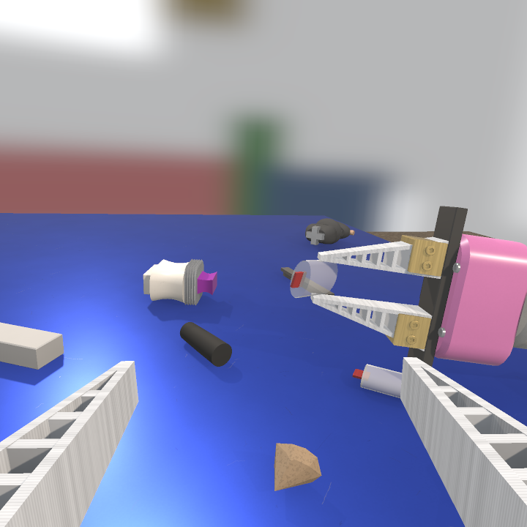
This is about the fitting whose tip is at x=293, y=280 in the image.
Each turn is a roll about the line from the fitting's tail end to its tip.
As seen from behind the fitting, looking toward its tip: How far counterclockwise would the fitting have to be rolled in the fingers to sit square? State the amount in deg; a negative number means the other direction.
-10.1

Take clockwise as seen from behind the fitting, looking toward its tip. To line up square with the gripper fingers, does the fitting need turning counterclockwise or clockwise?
Clockwise

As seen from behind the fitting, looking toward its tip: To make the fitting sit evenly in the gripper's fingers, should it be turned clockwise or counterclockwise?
Clockwise

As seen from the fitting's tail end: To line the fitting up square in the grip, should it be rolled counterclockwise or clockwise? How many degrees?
Clockwise, 10.1°
